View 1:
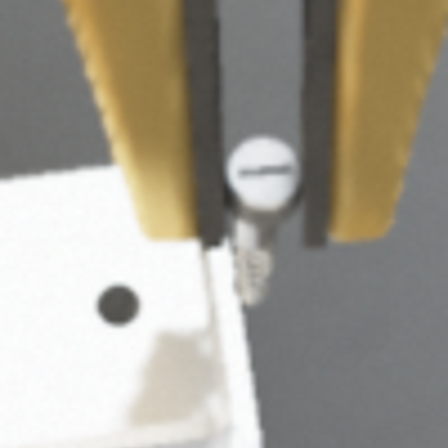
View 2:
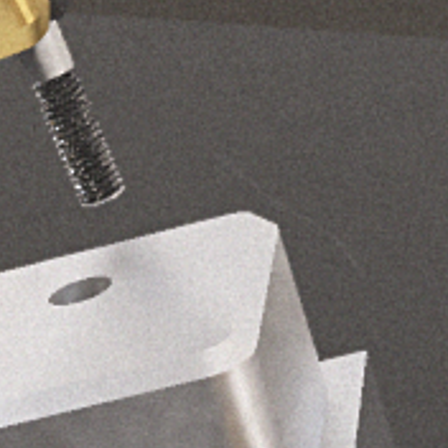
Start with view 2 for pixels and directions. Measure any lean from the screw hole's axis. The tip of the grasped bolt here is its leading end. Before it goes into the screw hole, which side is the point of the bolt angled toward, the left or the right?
It's angled toward the right.
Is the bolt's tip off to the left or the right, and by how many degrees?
The right, 4°
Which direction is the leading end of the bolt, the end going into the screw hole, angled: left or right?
right
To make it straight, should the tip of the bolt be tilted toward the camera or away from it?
The tip should be tilted 5° away from the camera.
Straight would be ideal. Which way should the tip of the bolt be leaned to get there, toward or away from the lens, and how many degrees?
Away from the lens, 5°
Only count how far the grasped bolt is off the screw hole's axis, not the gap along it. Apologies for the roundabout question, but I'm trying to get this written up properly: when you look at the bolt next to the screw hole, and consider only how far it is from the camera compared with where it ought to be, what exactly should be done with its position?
Move it closer to the camera
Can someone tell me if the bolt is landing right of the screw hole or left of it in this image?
It's landing right of it.
